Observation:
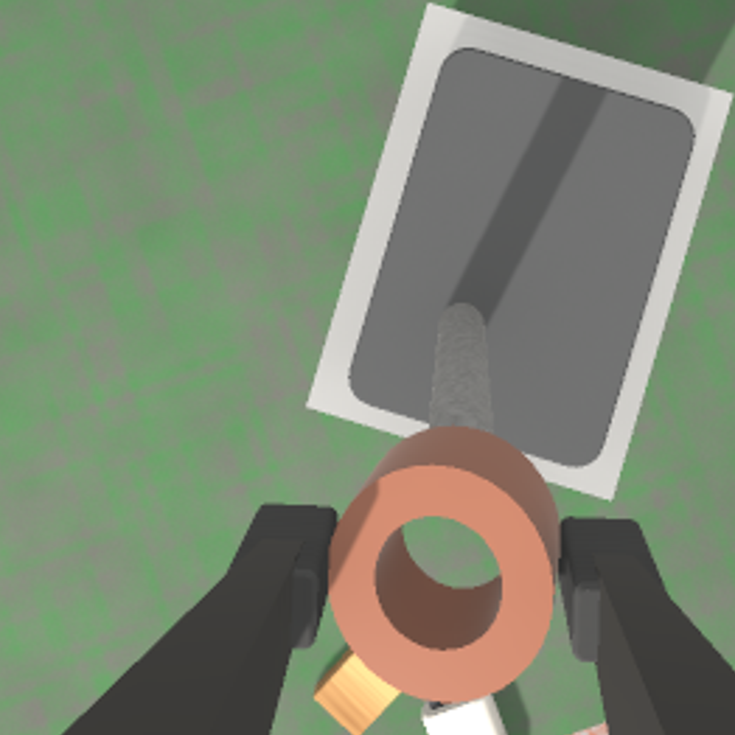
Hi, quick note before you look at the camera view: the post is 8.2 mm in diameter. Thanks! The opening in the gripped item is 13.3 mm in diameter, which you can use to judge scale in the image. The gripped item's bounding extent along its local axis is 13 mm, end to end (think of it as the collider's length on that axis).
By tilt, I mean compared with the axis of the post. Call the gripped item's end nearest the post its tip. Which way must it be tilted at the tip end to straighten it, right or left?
left
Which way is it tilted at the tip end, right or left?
right
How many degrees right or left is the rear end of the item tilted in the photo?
9° left.
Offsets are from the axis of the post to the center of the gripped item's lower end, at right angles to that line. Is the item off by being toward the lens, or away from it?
Away from the lens, 7.6 mm.
